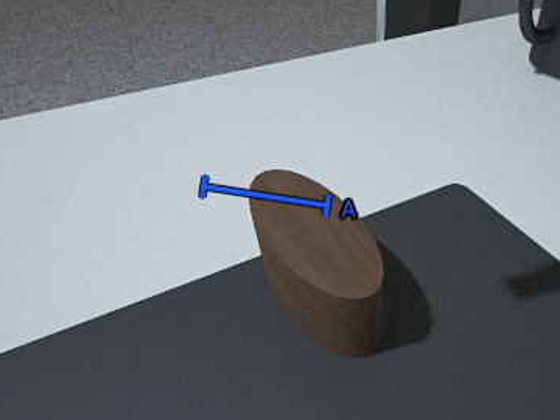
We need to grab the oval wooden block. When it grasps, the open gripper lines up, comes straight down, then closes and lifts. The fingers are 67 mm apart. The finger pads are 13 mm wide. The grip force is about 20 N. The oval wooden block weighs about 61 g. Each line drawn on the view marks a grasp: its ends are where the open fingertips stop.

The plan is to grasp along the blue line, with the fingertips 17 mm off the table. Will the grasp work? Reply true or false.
false
